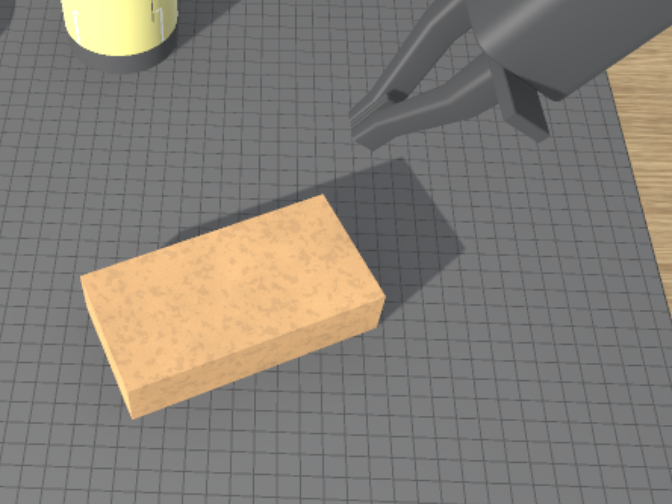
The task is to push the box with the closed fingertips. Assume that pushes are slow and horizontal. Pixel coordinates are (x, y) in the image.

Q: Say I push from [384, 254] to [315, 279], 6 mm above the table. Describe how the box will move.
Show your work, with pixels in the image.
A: In the image, it goes mostly left.
The center of mass is at [231, 302]. Projected to the push's height, it's at [231, 311].
The push's line passes through the center of mass.
Pushing left, through the center of mass, slides it with almost no turn.
Answer: It slides along with almost no turn.
